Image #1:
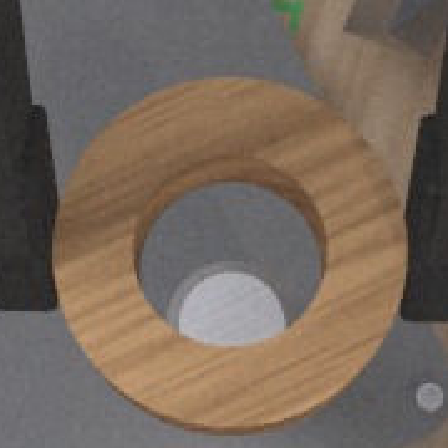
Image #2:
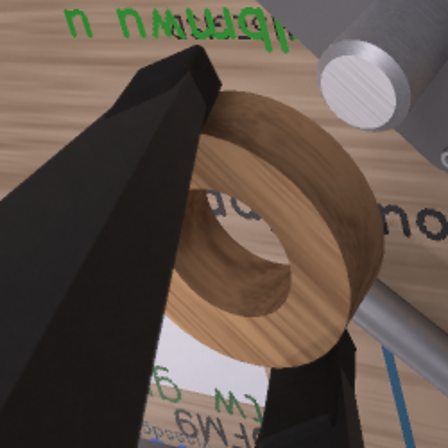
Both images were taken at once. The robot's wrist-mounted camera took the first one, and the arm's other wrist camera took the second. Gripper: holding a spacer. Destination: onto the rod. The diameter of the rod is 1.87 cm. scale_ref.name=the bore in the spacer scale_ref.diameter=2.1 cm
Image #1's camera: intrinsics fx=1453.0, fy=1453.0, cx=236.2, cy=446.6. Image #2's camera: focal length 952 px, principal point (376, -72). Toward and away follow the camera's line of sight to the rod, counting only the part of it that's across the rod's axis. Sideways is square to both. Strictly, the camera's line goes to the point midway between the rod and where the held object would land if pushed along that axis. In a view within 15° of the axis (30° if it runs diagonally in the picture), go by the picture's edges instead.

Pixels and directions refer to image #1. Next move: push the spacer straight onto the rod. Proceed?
No. Move the spacer 0.9 mm down in the image. Then slide it straight on.
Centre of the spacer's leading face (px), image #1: (230, 271)
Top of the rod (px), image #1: (231, 324)
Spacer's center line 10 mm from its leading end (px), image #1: (230, 252)
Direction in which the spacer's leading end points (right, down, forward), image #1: [0.00, 0.08, 1.00]
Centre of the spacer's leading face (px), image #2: (265, 204)
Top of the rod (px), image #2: (357, 92)
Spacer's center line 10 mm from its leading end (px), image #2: (229, 248)
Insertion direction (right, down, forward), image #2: [0.41, -0.36, 0.84]
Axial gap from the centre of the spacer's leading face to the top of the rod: 33.4 mm
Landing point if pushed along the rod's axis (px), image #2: (361, 91)
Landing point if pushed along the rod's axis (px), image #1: (231, 318)
